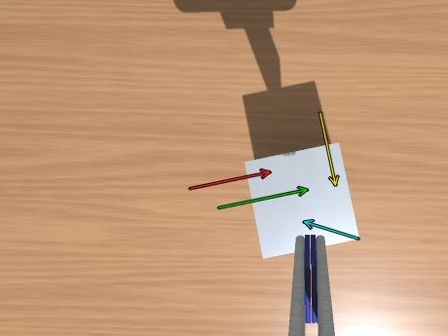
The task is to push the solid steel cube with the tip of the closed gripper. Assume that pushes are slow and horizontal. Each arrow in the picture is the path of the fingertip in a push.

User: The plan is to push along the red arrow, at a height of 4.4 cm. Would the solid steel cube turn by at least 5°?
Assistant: Yes.
